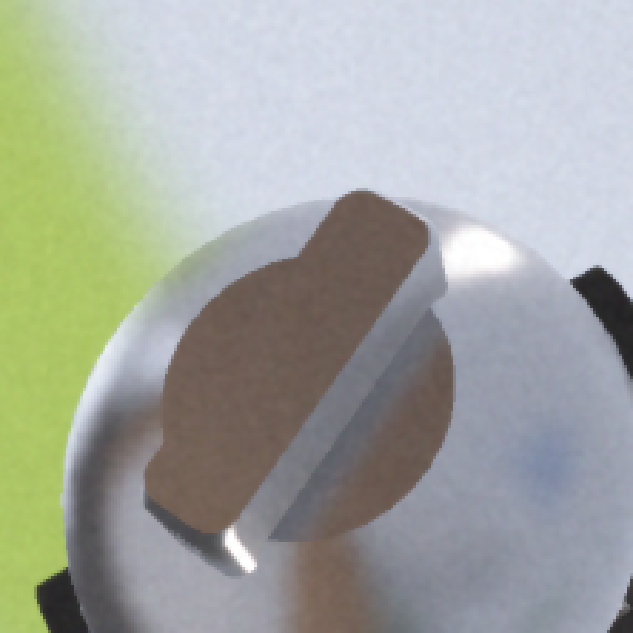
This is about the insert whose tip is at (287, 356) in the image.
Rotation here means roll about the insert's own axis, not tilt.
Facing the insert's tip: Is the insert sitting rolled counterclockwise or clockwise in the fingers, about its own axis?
counterclockwise
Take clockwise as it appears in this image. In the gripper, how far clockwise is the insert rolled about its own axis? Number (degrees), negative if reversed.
-26.5
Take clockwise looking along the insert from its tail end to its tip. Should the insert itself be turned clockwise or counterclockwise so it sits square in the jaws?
counterclockwise
